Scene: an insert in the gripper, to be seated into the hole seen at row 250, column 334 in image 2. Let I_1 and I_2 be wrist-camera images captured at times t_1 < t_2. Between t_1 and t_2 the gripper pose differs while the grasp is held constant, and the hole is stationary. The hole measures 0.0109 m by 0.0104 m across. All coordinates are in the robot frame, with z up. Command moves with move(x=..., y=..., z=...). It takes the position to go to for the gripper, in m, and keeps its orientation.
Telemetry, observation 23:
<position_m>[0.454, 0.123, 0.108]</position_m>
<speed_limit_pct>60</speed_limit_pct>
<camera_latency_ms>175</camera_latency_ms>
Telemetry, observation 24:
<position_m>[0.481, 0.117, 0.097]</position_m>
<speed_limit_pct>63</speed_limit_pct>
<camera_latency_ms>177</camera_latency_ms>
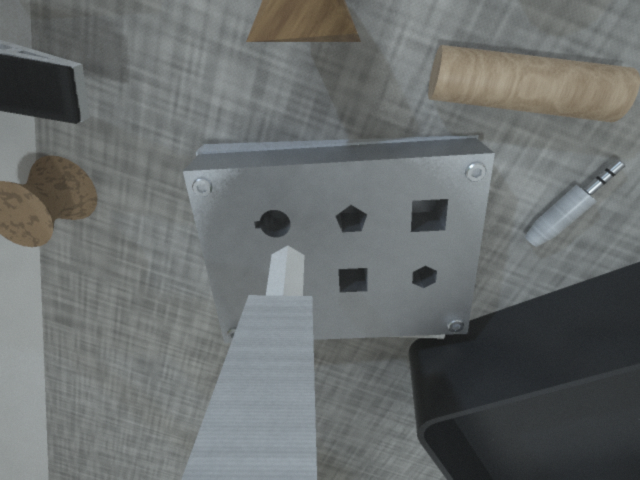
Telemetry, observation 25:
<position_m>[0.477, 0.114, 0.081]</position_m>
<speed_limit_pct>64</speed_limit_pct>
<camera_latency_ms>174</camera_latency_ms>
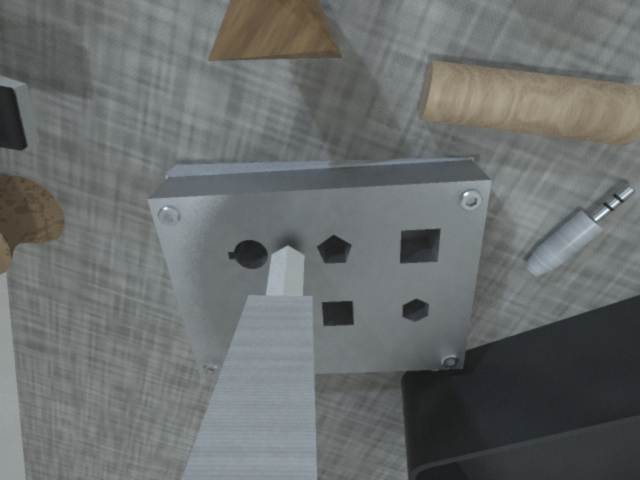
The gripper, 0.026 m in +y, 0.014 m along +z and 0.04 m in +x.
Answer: move(x=0.517, y=0.140, z=0.095)
